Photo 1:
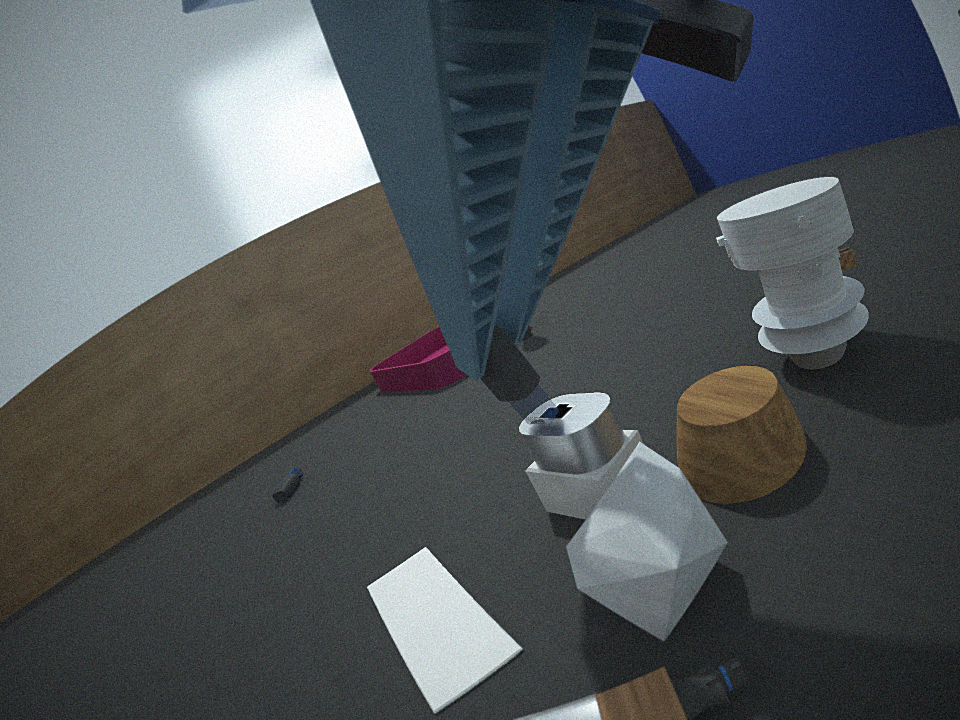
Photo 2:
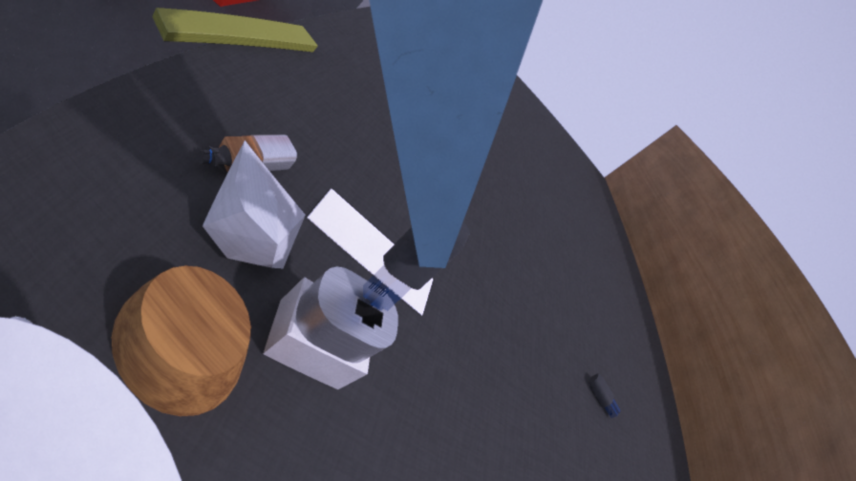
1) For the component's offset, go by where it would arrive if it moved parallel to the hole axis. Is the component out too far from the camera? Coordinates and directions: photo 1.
No

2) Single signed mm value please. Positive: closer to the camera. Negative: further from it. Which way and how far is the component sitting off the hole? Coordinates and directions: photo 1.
3.8

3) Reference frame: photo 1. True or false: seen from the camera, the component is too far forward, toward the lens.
True

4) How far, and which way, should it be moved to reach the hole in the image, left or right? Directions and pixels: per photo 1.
4.6 mm right

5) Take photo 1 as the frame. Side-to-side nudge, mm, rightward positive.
4.6 mm

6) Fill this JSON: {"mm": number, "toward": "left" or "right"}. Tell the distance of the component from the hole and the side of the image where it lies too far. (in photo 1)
{"mm": 4.6, "toward": "left"}

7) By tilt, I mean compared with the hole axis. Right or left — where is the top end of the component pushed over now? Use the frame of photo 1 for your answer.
It is pushed over to the left.

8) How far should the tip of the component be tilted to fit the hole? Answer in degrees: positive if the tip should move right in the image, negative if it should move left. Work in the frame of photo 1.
-11.9°

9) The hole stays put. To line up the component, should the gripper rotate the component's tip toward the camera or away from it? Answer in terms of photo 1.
Rotate the tip 8.6° toward the camera.

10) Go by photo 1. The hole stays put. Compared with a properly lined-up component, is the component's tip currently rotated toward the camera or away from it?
The tip is rotated 8.6° away from the camera.
